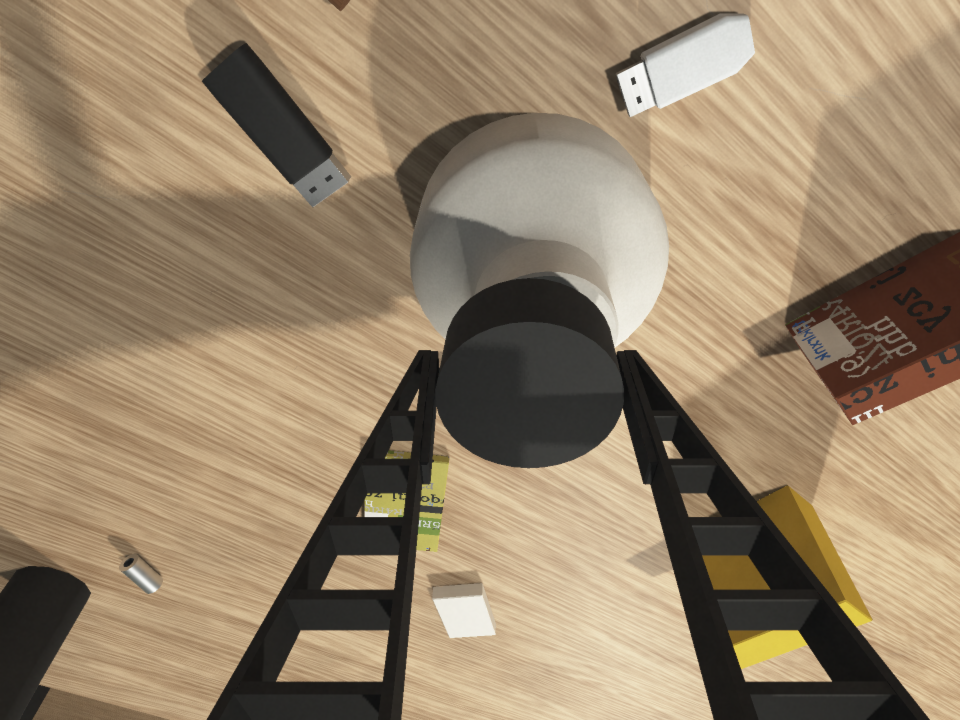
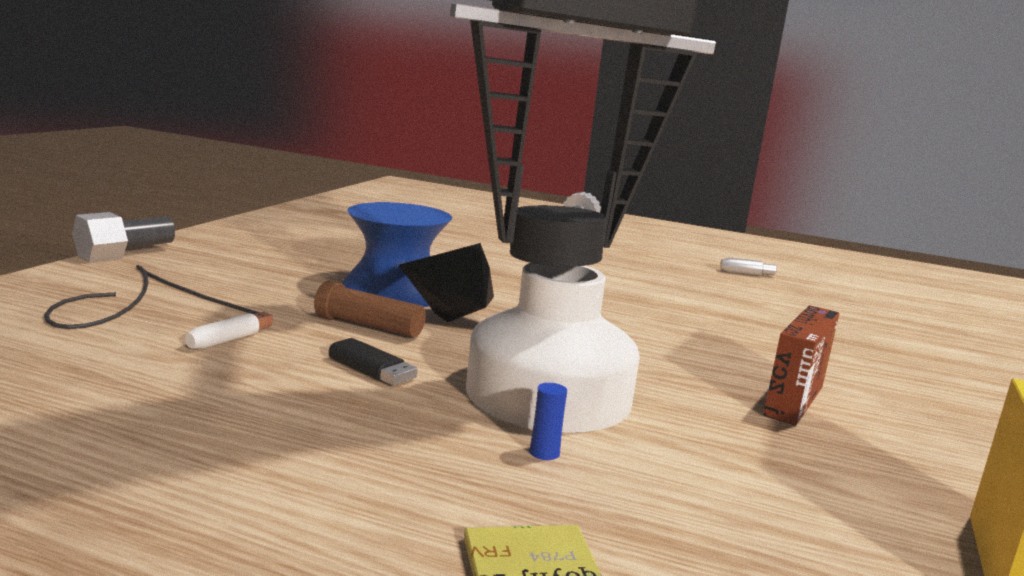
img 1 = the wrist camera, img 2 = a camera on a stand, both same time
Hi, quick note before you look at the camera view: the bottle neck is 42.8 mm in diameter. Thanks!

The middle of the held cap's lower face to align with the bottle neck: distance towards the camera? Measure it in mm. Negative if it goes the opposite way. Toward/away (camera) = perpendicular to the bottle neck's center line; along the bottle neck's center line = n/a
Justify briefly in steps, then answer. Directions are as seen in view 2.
View 2: leading end at (555, 255), bottle neck at (564, 271)
View 1: leading end at (527, 352), bottle neck at (545, 337)
Let g be the gap along the axis, d the offset away from view 2's camera, and s the offset to the right in view 2
s ≈ -5.2 mm
In view 2 it looks 7.5 mm out along the axis: 0.96 g + 0.26 d = 7.5
In view 1 it looks 3.7 mm out along the axis: 0.58 g - 0.68 d + 0.44 s = 3.7
Solving: g = 8.3 mm, d = -1.7 mm
Answer: -1.7
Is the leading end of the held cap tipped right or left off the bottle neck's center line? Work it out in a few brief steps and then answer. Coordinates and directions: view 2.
Leading end at (555, 255)
20 mm back along its center line: (558, 216)
If it were straight, that would be at (560, 217)
The difference has a component of 2.0 px left
At about 2.0 px/mm, that's 2.0 / 2.0 = 1.0 mm
Its rear end leans asin(1.0 / 20) = 3° that way, so its leading end points right
Answer: right
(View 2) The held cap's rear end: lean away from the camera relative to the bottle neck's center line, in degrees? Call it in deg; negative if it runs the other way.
+1
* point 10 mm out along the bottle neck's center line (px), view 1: (547, 358)
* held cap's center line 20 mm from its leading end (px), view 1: (528, 397)
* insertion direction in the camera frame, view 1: [0.03, -0.62, 0.78]
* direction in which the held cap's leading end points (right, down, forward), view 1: [0.06, -0.59, 0.81]
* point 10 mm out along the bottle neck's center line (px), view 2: (566, 252)
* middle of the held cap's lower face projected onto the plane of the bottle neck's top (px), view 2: (553, 271)
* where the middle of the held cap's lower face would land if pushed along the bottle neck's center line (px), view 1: (526, 335)
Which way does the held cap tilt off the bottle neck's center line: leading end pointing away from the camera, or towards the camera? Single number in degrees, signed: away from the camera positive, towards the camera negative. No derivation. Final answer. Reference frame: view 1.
+3
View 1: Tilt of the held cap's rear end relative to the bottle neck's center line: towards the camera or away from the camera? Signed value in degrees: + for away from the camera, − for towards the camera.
-3
